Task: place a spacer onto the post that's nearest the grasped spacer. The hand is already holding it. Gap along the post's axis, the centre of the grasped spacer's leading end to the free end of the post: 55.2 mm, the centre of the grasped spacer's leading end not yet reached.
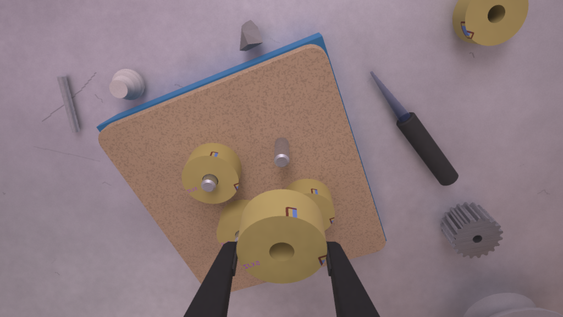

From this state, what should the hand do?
It's lined up and straight, so guide it straight on.
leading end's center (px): (281, 222)
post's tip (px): (281, 161)
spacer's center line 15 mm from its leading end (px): (281, 246)
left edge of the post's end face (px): (276, 161)
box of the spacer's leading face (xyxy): [241, 188, 322, 252]
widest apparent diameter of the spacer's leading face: 81 px
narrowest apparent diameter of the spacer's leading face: 64 px
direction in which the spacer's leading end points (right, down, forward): [0.00, -0.48, 0.88]
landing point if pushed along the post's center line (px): (281, 161)
